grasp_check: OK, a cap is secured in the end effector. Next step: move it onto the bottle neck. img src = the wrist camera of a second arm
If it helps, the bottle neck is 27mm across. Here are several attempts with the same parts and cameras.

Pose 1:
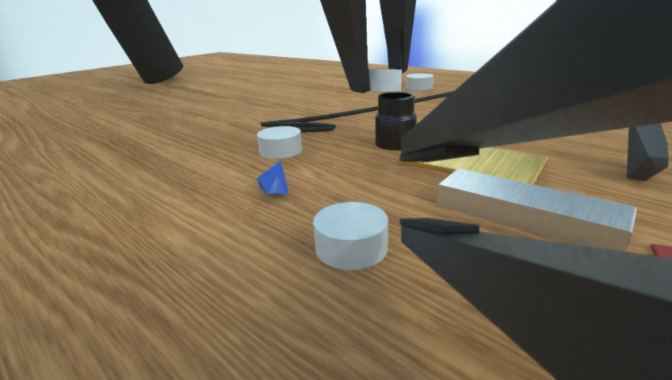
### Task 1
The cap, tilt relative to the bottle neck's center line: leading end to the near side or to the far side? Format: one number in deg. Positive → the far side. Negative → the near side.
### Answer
-10

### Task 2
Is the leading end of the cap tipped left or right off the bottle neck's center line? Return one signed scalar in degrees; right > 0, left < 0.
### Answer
-2

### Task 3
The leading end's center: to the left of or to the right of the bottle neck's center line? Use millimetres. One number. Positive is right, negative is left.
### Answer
-13.1

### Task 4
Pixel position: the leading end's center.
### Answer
[378, 91]

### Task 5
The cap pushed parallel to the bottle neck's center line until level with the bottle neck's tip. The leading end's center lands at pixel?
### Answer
[378, 95]

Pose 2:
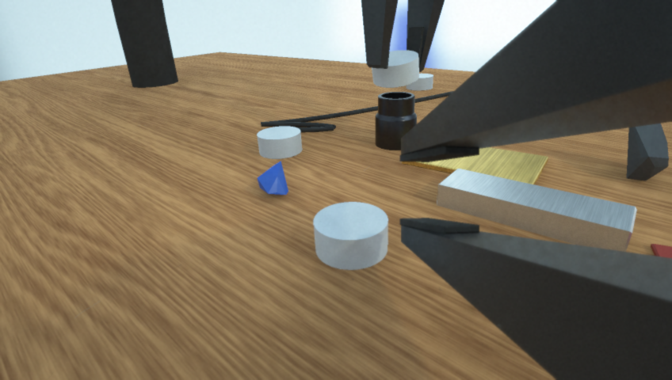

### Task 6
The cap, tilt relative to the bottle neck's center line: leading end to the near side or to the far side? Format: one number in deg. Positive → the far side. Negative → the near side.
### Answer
10

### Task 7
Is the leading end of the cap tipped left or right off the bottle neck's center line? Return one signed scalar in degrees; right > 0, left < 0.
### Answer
5

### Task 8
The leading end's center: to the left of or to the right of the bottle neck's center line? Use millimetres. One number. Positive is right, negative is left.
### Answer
-0.5

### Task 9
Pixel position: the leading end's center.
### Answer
[396, 78]

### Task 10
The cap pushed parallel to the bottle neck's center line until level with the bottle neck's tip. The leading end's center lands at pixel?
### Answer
[395, 96]

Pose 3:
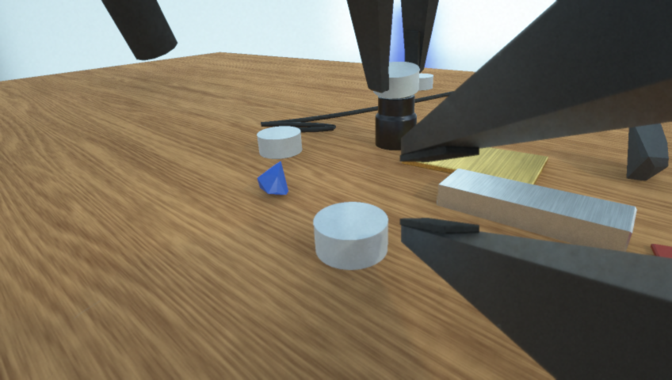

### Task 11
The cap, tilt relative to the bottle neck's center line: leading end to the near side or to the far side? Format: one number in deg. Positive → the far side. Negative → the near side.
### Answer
10

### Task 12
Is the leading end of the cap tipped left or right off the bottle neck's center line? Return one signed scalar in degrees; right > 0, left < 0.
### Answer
1

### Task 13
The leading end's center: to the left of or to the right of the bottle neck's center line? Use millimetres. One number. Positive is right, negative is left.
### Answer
-0.5

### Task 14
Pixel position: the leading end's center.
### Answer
[395, 89]

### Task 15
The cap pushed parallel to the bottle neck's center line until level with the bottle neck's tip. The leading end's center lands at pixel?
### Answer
[395, 96]

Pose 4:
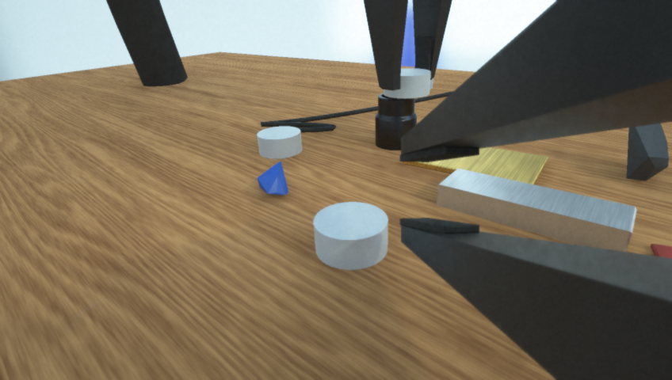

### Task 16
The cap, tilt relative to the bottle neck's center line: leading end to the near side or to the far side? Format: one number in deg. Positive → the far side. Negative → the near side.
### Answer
0

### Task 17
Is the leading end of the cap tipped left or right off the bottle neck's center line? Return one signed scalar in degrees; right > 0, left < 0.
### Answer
0

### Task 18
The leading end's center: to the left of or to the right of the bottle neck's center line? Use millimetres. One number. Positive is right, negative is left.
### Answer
7.0

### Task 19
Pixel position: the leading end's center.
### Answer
[406, 93]

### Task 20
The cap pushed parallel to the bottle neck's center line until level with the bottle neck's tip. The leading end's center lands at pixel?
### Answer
[406, 96]

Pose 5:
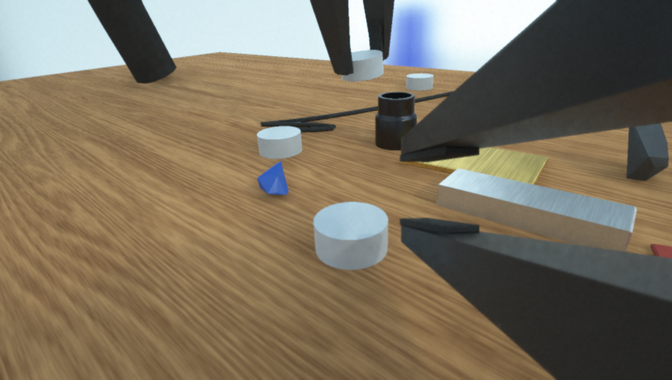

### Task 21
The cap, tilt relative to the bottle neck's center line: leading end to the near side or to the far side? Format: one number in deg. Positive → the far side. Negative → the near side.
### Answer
5

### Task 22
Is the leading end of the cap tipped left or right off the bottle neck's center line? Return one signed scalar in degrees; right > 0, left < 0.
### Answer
5

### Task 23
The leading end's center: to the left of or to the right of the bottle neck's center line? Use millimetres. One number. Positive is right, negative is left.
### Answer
-25.4

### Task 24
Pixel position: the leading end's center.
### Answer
[362, 75]

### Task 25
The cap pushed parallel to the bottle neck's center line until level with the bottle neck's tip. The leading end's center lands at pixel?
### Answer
[362, 91]

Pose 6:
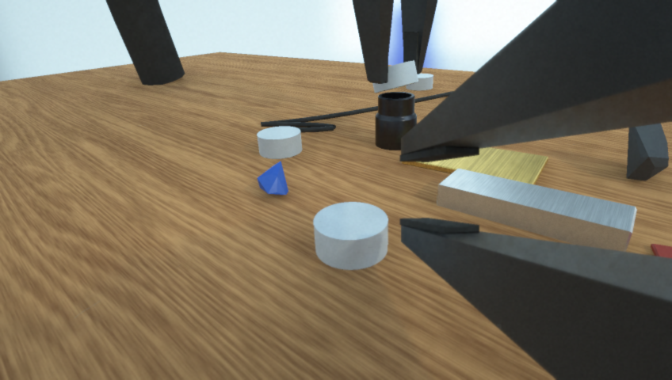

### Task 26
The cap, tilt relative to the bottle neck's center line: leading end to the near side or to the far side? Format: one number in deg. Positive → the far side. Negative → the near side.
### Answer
-12

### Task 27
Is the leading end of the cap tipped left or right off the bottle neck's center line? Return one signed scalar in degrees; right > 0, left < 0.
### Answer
13

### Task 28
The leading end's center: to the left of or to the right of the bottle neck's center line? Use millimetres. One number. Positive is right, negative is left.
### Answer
-0.1

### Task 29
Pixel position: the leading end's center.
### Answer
[396, 87]

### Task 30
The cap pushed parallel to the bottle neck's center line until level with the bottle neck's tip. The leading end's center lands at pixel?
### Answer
[396, 94]

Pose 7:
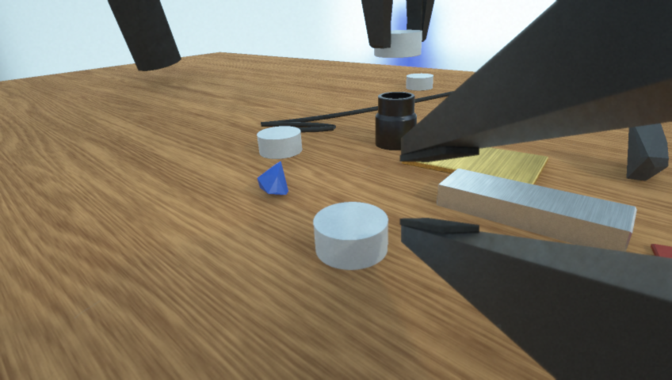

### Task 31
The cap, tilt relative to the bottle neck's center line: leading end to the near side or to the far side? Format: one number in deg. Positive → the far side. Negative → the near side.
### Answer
0

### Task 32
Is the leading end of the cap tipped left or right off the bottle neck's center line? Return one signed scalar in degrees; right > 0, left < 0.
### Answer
0

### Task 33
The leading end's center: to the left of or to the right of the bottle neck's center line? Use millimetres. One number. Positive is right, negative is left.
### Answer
0.0

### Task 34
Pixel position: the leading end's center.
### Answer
[397, 54]

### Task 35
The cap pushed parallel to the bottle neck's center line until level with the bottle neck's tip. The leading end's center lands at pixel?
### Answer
[396, 95]
